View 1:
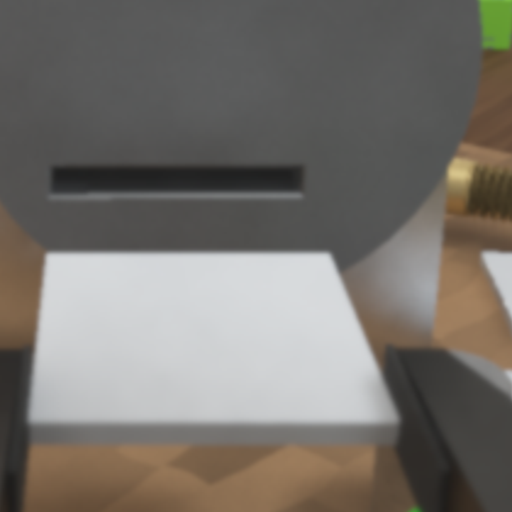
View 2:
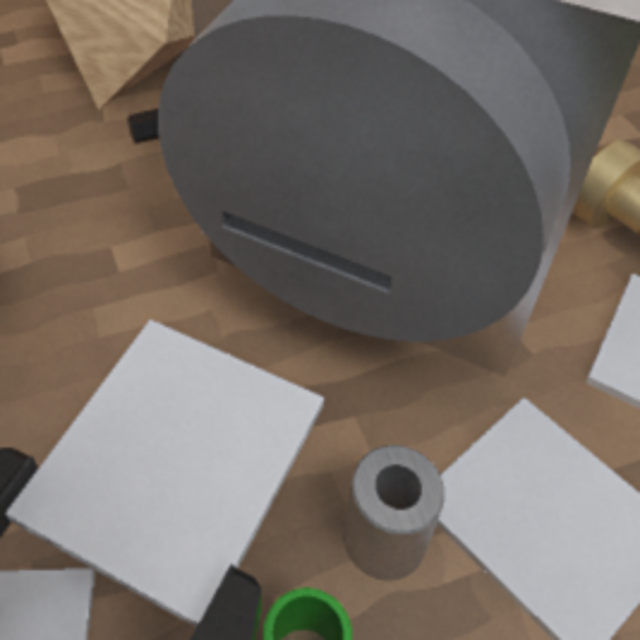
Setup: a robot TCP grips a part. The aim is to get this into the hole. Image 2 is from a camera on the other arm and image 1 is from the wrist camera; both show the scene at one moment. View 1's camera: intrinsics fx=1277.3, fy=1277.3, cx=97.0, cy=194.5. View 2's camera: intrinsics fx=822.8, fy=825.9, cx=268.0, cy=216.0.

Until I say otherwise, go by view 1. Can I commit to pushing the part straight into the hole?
No. Move the part 0.8 mm closer to the camera. Then guide it straight in.
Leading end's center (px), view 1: (187, 262)
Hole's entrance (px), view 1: (176, 181)
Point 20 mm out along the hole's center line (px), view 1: (181, 219)
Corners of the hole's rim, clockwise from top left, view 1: (49, 167), (303, 167), (301, 194), (50, 195)
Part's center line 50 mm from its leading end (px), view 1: (210, 415)
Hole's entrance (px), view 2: (303, 250)
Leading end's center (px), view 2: (234, 361)
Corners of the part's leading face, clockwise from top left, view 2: (150, 319), (324, 397), (323, 405), (152, 327)
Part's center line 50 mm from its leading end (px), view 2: (114, 550)
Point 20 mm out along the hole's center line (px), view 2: (268, 305)
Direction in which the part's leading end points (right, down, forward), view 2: [0.46, -0.65, 0.60]
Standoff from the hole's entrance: 37.7 mm
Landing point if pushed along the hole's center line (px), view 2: (303, 252)
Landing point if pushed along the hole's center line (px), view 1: (176, 185)
